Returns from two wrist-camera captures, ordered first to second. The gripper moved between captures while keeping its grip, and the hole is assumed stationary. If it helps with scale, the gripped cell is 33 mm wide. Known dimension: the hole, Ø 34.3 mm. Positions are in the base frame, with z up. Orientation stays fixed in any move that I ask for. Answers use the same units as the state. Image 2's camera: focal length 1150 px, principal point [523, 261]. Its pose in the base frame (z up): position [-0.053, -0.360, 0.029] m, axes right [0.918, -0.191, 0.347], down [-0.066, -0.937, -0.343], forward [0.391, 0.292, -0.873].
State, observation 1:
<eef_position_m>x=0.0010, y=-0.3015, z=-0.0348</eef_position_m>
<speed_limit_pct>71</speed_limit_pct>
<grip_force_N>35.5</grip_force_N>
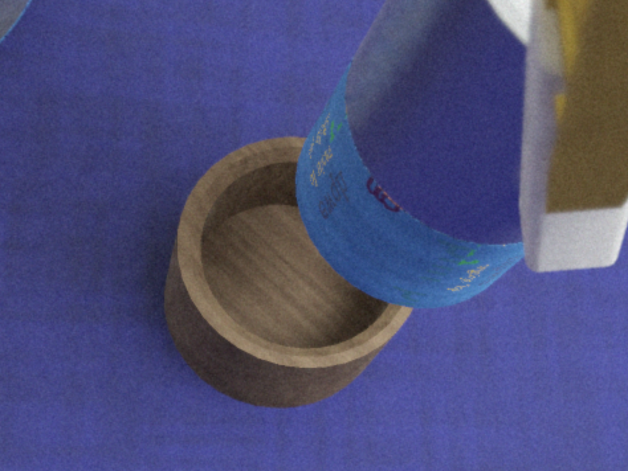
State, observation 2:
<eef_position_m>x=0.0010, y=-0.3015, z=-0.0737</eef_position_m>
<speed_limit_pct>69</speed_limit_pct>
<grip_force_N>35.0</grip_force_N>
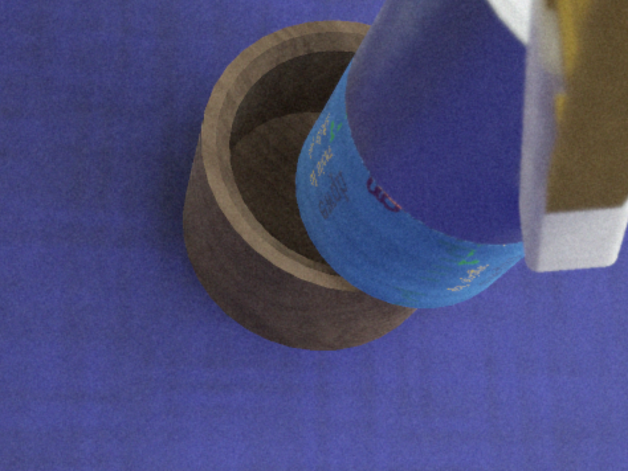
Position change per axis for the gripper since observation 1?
x=0.0000, y=0.0000, z=-0.0389

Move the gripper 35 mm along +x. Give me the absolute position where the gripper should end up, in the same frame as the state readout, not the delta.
x=0.0360, y=-0.3015, z=-0.0737
